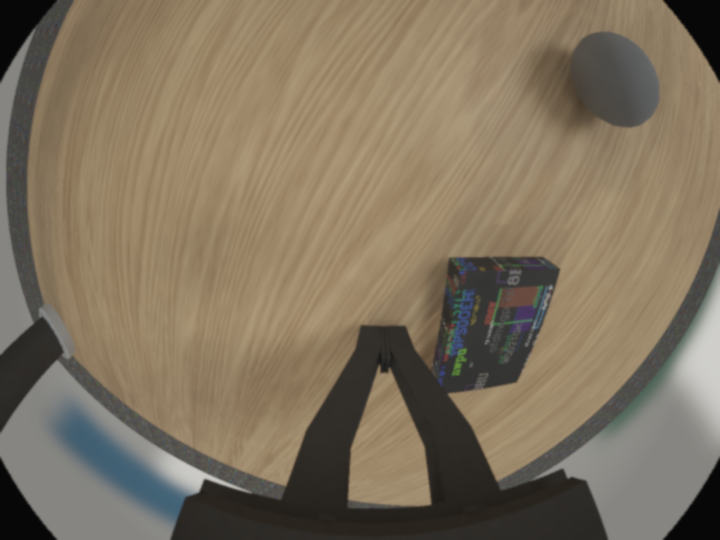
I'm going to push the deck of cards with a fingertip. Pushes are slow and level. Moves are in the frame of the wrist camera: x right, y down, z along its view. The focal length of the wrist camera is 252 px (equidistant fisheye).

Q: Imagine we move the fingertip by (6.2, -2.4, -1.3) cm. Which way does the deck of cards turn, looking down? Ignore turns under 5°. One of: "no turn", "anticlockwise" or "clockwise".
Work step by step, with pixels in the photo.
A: The push goes from (382, 333) to (502, 288).
In the photo, it goes mostly right.
The center of mass is at (491, 331). Projected to the push's height, it's at (489, 327).
The push's line passes above the center of mass.
Pushing right, above the center of mass, turns it clockwise.
Answer: clockwise
